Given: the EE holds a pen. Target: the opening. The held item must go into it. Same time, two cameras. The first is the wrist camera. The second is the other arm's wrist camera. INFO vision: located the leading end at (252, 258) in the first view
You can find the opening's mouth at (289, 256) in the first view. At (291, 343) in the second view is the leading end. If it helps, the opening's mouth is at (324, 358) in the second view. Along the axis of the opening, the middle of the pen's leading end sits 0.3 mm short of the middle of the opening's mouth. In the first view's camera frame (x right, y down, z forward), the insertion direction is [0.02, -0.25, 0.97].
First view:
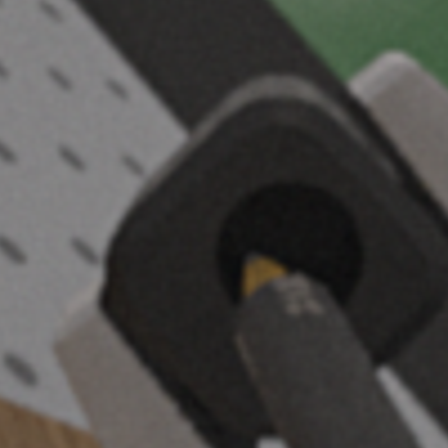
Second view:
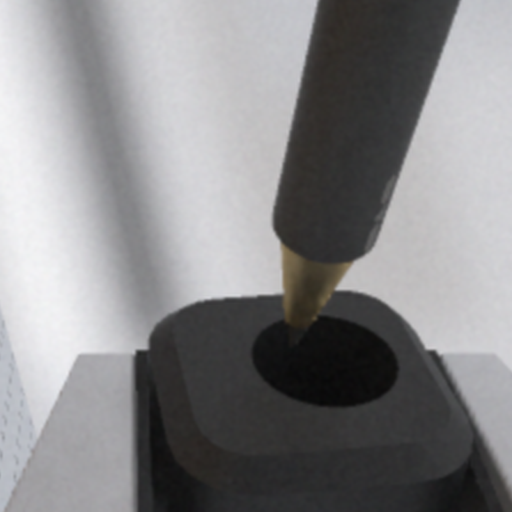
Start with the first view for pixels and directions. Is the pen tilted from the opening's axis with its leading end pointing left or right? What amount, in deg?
left, 10.5 degrees

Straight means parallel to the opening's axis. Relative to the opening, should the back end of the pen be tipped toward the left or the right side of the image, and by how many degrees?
Toward the left side, 10.5 degrees
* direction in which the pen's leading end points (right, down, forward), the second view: [-0.03, 0.64, 0.77]
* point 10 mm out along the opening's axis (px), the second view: (337, 275)

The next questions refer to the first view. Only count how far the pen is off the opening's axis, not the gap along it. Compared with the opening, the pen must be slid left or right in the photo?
Right

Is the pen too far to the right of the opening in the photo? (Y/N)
N
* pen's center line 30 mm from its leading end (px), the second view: (356, 110)
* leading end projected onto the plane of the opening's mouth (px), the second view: (291, 345)
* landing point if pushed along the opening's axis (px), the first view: (252, 258)

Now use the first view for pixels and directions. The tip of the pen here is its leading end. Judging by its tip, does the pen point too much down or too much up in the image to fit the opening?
up

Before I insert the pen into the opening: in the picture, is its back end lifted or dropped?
Dropped
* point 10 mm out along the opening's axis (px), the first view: (290, 272)
